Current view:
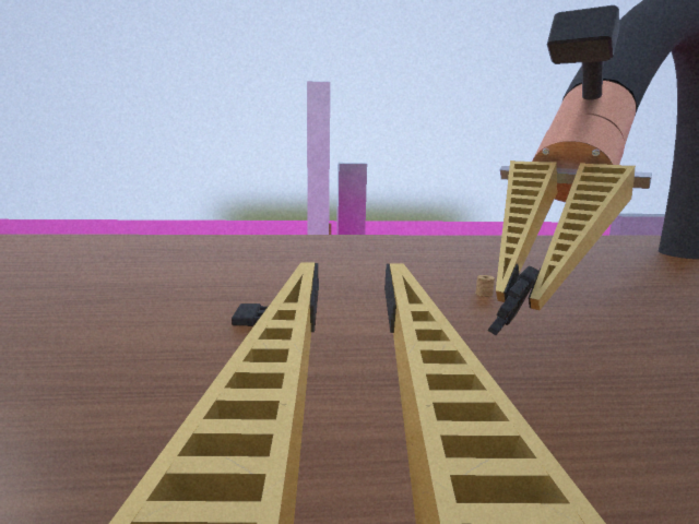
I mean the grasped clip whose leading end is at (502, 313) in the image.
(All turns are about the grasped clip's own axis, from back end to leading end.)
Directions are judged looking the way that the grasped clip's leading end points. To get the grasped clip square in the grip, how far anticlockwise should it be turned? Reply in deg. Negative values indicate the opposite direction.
-20
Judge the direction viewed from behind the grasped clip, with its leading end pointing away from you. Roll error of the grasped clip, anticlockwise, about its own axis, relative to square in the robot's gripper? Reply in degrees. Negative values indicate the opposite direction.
20
